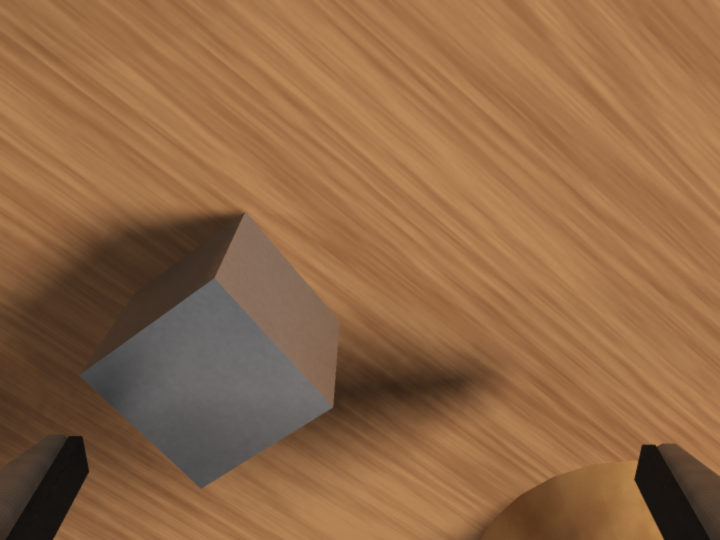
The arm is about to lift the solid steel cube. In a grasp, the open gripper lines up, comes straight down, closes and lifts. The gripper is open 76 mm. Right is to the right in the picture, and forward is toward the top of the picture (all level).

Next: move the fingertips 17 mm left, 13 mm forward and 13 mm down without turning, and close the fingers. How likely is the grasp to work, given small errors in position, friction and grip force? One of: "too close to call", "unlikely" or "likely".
likely
